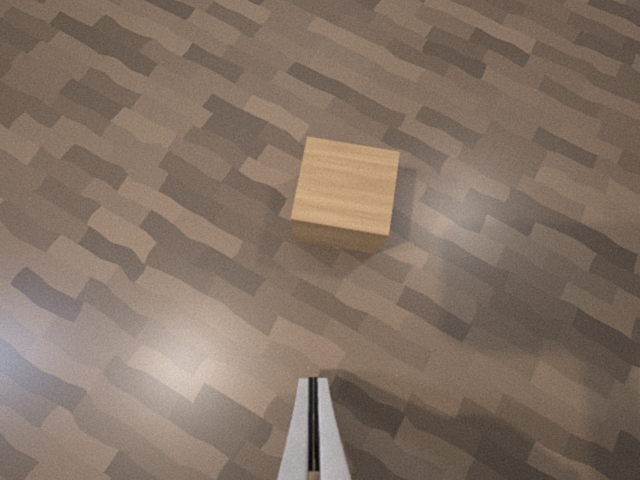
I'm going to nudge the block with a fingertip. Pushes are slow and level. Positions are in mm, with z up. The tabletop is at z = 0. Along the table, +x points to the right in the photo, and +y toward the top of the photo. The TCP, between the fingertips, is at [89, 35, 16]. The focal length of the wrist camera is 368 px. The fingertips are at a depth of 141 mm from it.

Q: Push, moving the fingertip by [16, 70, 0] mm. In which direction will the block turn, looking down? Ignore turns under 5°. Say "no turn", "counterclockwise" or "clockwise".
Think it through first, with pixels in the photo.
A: The push goes from [313, 388] to [350, 216].
In the photo, it goes mostly up.
The center of mass is at [343, 198].
The push's line passes right of the center of mass.
Pushing up, right of the center of mass, turns it counterclockwise.
Answer: counterclockwise
